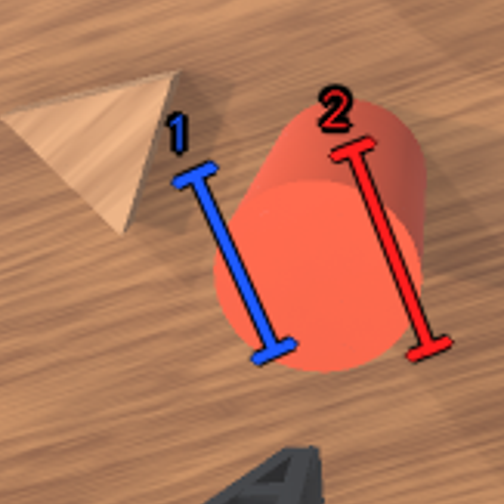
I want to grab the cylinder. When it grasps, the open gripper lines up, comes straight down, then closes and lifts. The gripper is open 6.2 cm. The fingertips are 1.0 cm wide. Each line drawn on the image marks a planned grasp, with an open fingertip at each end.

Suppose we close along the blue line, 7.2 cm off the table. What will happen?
It slips out as the fingers close.
